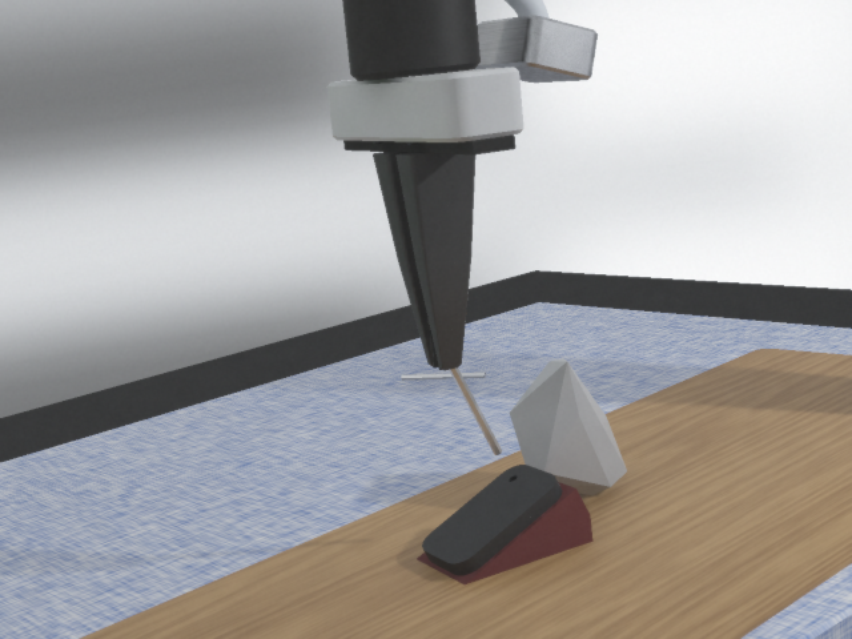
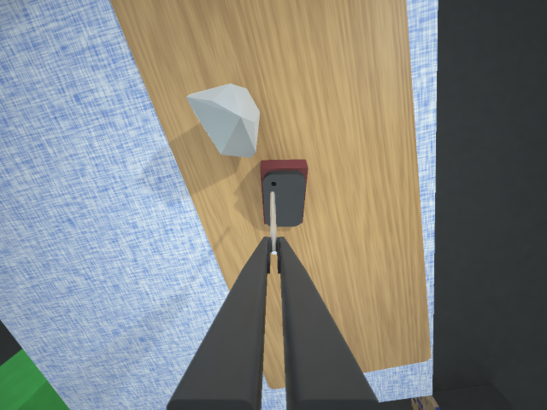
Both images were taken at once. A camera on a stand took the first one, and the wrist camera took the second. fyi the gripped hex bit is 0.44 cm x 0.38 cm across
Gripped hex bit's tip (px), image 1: (498, 453)
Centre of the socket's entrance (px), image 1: (512, 478)
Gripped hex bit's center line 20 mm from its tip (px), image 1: (481, 420)
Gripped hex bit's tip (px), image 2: (272, 193)
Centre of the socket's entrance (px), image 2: (273, 184)
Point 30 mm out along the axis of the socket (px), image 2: (273, 203)
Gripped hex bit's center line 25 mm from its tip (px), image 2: (272, 211)
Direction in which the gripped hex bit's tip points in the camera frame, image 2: [-0.02, -0.65, 0.76]
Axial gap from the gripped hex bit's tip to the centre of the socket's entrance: 1.53 cm
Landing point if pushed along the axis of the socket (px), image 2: (272, 184)
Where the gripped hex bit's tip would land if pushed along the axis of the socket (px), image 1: (511, 477)
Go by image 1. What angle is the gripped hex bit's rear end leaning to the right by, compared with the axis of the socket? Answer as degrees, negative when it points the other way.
0
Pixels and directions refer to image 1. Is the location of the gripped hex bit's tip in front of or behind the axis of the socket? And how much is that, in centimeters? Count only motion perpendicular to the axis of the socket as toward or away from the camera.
Behind, 0.11 cm
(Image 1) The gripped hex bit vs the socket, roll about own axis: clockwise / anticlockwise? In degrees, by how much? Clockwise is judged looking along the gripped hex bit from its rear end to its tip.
Unclear from this view: probably between 21° clockwise and 31° anticlockwise. I'd look again from closer, or from another side.
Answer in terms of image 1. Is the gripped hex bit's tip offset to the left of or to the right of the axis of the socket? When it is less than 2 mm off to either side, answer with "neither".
neither
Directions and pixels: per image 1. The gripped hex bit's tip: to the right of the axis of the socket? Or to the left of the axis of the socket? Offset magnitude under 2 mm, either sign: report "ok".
ok
